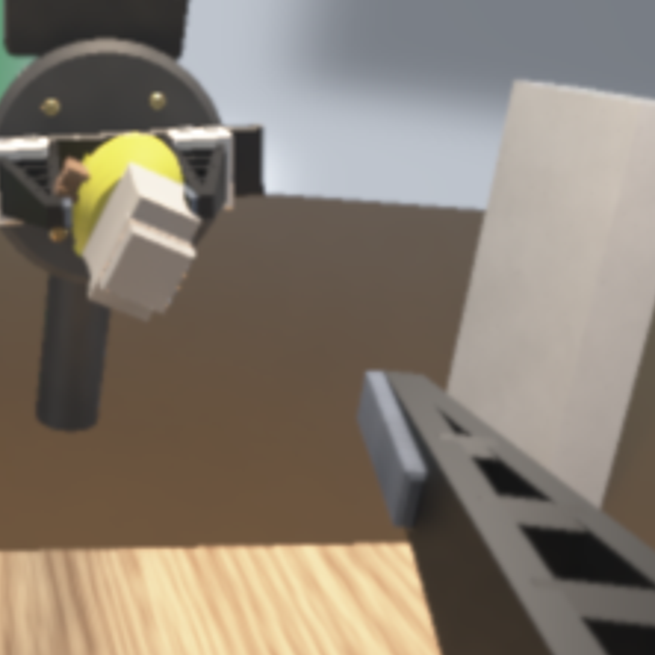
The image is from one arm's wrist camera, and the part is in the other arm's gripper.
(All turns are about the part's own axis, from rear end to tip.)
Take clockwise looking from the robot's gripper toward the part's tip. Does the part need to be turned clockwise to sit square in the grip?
yes
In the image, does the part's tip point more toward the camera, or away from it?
toward
